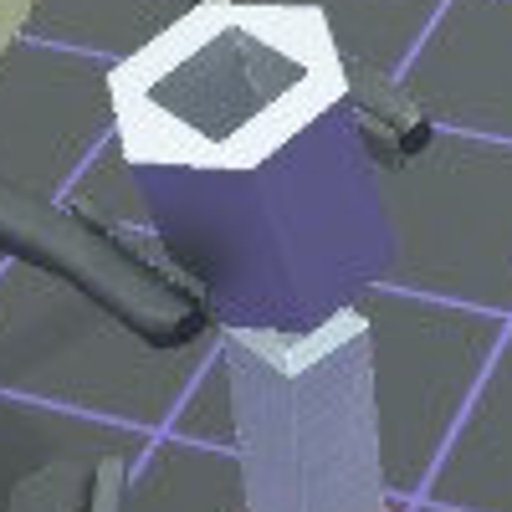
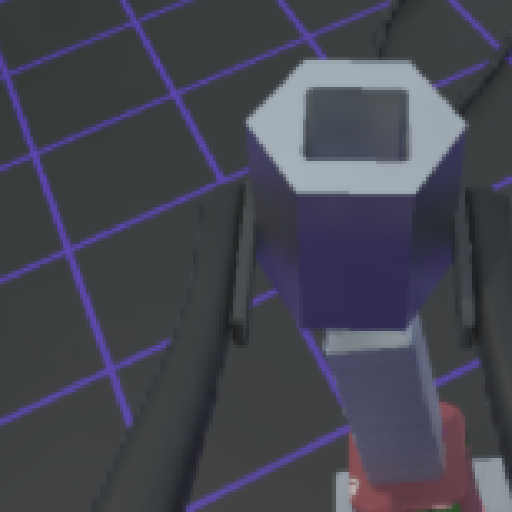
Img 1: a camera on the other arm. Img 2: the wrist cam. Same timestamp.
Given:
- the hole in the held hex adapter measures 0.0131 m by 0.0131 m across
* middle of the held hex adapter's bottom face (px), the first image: [286, 250]
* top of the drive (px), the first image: [293, 312]
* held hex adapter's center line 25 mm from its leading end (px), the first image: [228, 91]
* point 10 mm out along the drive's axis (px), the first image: [286, 246]
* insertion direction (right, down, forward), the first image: [0.03, 0.72, 0.69]
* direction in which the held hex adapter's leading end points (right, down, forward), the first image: [0.18, 0.63, 0.76]
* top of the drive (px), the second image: [366, 305]
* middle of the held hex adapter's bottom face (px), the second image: [354, 262]
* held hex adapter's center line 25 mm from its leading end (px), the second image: [356, 130]
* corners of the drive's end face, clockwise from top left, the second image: [331, 281], [401, 273], [402, 331], [329, 338]
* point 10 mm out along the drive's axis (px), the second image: [353, 259]
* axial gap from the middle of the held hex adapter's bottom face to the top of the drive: 9 mm
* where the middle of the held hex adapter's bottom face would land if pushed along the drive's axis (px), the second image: [366, 305]
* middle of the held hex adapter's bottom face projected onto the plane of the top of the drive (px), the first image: [293, 312]
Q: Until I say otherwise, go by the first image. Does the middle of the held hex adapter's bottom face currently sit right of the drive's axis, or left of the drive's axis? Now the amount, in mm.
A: 0 mm
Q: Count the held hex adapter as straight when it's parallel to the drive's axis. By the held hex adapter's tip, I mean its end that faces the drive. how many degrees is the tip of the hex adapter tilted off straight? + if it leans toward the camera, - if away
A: -5°
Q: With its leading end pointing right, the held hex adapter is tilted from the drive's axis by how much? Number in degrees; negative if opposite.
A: +10
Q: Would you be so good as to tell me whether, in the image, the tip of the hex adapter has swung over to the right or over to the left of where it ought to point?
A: It has swung 10° over to the right.
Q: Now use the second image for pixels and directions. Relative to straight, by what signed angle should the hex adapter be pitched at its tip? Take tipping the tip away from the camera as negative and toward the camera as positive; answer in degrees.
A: +4°
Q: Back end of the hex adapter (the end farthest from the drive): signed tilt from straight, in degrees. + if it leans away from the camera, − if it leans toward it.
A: -4°
